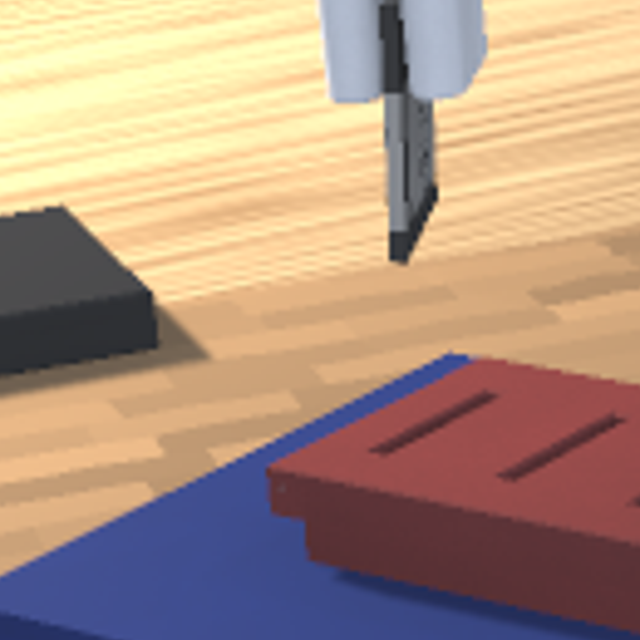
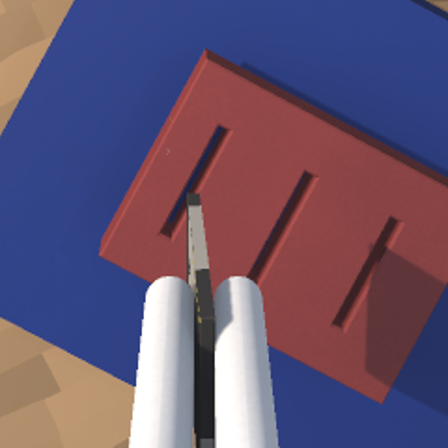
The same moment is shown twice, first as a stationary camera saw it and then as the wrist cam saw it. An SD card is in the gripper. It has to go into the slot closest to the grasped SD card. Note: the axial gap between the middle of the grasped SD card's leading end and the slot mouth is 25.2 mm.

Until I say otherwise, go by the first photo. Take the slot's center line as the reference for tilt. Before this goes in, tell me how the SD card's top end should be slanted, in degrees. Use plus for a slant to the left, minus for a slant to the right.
+2°

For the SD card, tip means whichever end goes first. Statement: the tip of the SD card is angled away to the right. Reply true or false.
false
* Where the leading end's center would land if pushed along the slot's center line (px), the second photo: (191, 189)

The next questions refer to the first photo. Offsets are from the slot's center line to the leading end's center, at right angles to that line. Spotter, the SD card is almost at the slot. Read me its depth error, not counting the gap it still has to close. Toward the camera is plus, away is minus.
+1 mm

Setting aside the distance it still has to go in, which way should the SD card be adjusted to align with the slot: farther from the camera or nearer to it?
Farther
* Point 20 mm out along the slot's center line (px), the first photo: (425, 269)
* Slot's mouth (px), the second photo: (195, 183)
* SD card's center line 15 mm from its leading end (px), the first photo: (409, 115)
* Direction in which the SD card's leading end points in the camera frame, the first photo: [0.00, 0.92, 0.39]

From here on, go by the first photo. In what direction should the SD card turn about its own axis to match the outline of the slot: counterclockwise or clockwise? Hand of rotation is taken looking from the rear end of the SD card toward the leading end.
Clockwise

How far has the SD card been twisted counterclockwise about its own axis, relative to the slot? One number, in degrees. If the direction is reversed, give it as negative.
29

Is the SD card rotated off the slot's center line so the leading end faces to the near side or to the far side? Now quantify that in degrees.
2° to the far side
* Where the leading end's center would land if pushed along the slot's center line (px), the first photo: (430, 424)
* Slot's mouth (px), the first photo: (438, 421)
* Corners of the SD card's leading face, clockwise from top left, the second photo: (187, 192), (199, 192), (199, 332), (186, 332)
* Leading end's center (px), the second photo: (193, 262)
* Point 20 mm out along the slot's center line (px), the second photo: (197, 238)
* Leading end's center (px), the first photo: (414, 232)
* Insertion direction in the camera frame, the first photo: [0.04, 0.93, 0.37]
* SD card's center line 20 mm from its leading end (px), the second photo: (201, 344)
